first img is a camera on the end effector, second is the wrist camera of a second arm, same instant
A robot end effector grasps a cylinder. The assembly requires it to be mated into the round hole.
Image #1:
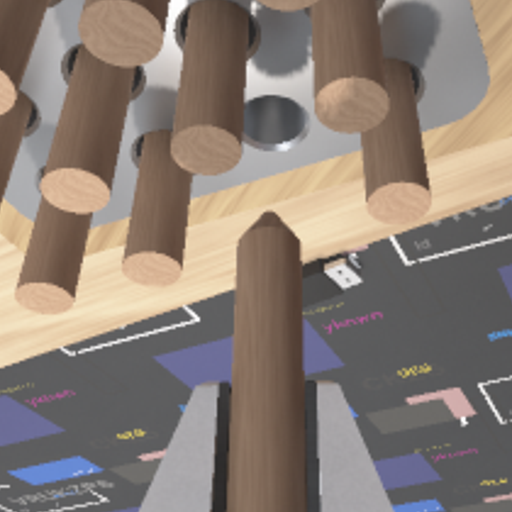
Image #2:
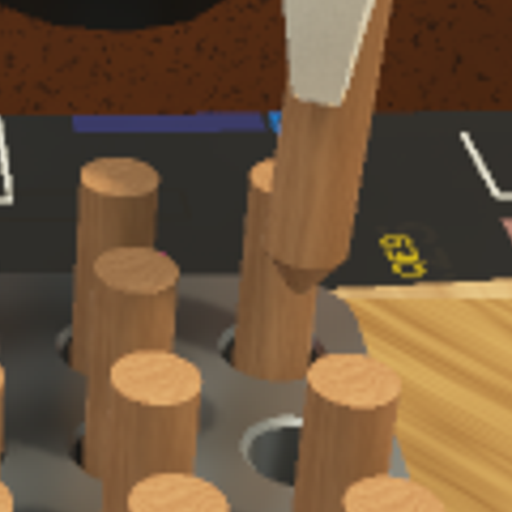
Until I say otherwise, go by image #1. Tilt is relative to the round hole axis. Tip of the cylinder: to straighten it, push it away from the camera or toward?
Away
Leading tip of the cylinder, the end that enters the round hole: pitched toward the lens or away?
Toward the lens
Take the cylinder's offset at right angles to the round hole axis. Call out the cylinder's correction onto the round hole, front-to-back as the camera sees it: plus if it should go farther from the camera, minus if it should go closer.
+3 mm
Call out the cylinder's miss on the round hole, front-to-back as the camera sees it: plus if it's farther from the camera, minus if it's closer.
-3 mm
